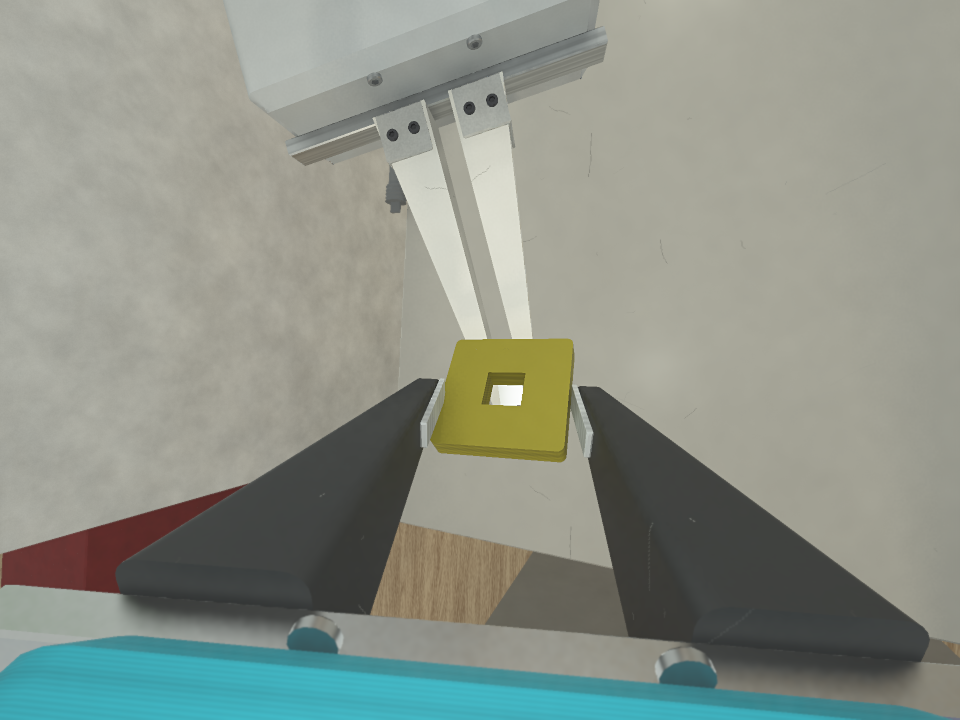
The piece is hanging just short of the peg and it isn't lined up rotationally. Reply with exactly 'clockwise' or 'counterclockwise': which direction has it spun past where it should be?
clockwise
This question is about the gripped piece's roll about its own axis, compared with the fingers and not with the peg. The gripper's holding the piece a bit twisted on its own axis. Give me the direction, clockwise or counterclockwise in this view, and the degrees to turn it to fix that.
Counterclockwise, 7°
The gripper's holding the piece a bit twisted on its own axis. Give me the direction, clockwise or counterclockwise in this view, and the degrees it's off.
Clockwise, 7°
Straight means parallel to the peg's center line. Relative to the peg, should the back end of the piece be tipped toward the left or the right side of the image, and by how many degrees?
Toward the right side, 6 degrees
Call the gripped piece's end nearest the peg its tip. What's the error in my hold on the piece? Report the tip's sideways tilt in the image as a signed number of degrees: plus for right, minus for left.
6°
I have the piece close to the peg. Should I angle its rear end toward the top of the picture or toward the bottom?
Bottom
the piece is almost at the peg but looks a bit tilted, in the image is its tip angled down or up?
its tip is angled down.
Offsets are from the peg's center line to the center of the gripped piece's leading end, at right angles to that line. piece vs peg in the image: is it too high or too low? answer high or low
low
